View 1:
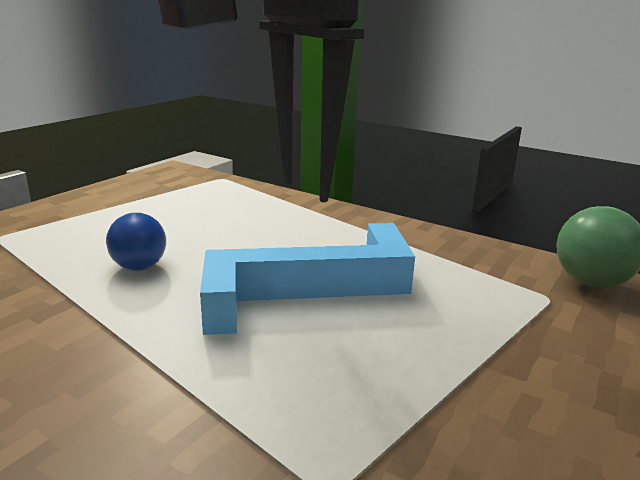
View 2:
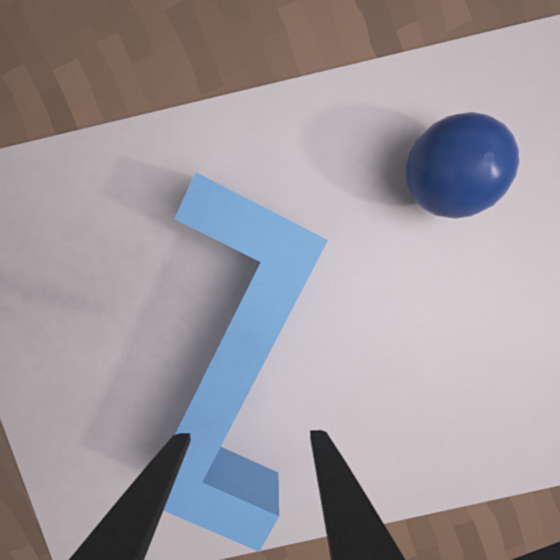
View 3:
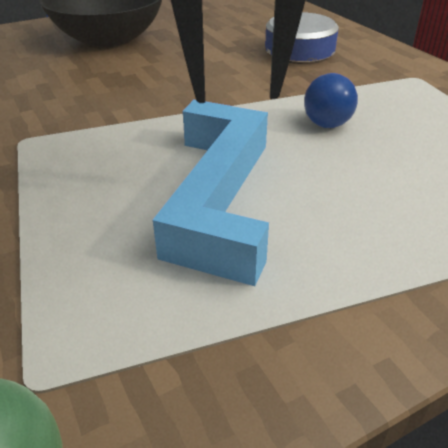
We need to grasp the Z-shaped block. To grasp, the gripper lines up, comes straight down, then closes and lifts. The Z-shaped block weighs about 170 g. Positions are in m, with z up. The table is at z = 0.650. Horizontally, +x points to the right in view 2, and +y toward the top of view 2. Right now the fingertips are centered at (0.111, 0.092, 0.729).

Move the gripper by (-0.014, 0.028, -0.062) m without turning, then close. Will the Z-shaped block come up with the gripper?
No

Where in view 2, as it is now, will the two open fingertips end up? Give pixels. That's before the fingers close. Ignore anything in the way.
(189, 319) and (271, 317)

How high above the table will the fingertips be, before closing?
0.017 m

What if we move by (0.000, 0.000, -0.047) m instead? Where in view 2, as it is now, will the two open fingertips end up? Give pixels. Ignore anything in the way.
(213, 380) and (300, 378)

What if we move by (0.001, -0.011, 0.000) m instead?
(193, 465) and (311, 462)

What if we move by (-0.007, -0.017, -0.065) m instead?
(207, 397) and (285, 395)

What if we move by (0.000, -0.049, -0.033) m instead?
(210, 492) and (301, 489)

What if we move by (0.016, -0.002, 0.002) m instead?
(233, 444) and (353, 441)

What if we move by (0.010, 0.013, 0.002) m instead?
(215, 406) and (337, 403)

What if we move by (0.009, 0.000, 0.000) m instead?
(215, 437) and (334, 434)

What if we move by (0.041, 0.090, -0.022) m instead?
(300, 187) and (410, 186)
